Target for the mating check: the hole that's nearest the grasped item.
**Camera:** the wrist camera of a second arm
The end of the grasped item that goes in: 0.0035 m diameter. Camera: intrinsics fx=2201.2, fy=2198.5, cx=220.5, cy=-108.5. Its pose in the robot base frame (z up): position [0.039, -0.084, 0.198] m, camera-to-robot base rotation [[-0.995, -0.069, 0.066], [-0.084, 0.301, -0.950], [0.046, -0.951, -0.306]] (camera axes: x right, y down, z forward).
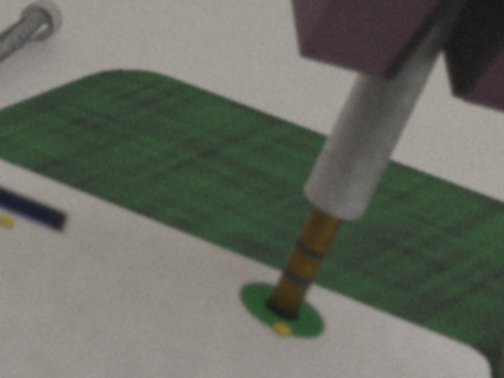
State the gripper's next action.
It's lined up and straight, so guide it straight in.
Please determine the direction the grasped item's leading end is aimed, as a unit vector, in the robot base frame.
[0.34, 0.01, -0.94]
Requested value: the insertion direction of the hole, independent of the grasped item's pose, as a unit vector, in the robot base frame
[0.34, 0.01, -0.94]
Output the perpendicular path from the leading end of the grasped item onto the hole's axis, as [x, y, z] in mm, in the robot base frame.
[0.0, 0.0, 0.0]
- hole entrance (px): (282, 309)
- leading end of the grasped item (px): (282, 308)
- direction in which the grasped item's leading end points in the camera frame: [-0.38, 0.87, 0.30]
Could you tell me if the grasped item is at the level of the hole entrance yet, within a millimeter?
yes
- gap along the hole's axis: 0 mm
